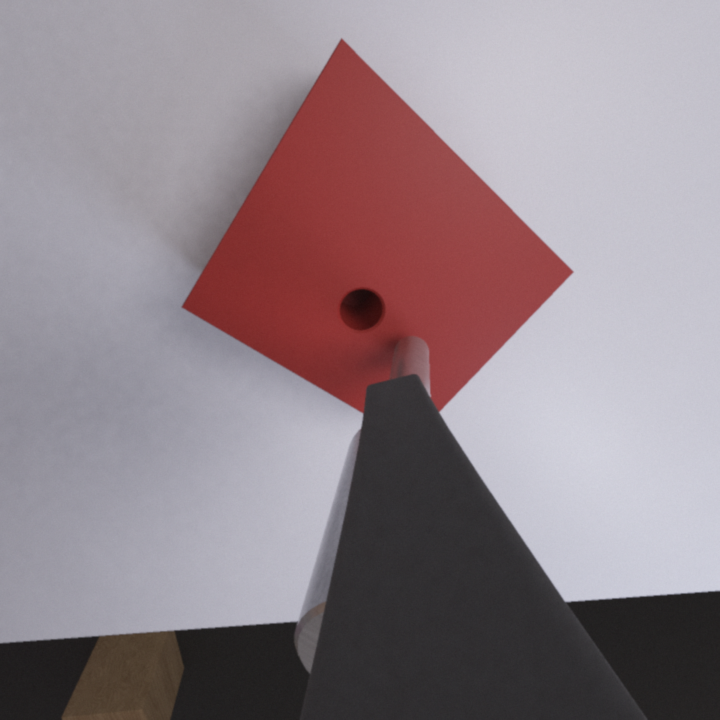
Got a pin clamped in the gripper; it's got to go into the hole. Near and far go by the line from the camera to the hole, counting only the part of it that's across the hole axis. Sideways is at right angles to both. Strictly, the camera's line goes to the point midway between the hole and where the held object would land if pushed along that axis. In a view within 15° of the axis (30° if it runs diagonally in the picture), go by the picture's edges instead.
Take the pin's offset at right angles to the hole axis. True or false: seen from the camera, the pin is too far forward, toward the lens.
False

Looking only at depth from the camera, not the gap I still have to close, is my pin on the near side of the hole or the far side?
It's on the far side.

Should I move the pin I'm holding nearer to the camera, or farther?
I should move it nearer.

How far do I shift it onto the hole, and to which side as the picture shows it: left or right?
7.7 mm to the left

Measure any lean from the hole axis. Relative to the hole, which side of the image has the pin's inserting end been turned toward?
Right

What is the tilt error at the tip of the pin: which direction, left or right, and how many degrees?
Right, 13°

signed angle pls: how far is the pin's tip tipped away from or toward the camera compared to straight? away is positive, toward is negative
+8°

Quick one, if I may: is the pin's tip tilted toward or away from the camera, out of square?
Away
